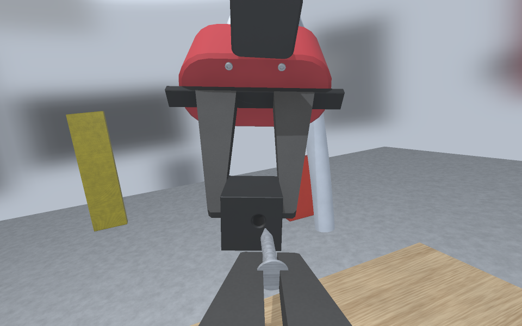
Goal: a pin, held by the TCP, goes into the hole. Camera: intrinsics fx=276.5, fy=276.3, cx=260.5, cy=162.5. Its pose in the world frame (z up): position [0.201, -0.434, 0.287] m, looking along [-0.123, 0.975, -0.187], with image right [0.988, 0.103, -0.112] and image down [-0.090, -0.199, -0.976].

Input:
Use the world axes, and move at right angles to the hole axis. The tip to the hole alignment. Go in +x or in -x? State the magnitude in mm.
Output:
-x, 2 mm
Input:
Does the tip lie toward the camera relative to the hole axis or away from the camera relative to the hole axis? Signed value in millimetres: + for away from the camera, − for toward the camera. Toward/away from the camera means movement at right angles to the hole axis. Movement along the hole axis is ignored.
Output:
0
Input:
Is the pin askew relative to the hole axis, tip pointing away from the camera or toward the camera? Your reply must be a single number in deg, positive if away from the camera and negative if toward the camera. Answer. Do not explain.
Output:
-3
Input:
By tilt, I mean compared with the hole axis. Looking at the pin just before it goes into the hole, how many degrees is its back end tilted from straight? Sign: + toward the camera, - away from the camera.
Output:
-3°
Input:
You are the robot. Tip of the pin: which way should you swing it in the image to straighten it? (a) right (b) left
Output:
a
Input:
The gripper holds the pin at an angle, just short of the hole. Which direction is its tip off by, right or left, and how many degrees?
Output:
Left, 3 degrees
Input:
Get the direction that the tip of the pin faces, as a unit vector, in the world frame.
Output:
[-0.16, 0.98, 0.09]
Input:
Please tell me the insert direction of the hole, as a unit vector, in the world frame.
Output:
[-0.11, 0.99, 0.03]
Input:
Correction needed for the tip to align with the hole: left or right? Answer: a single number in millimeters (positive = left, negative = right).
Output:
2
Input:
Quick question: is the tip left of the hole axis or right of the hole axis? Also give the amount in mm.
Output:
right, 2 mm
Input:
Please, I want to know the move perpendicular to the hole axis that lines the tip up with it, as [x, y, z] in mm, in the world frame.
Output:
[-2.5, -0.3, -0.1]
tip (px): (265,228)
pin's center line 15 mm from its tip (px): (268,252)
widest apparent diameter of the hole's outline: 13 px
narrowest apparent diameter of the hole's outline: 12 px
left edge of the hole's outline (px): (252,221)
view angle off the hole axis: 25°
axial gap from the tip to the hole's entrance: 8 mm
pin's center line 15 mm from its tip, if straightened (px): (266,250)
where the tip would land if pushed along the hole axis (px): (264,219)
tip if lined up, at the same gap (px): (258,229)
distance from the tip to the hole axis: 3 mm
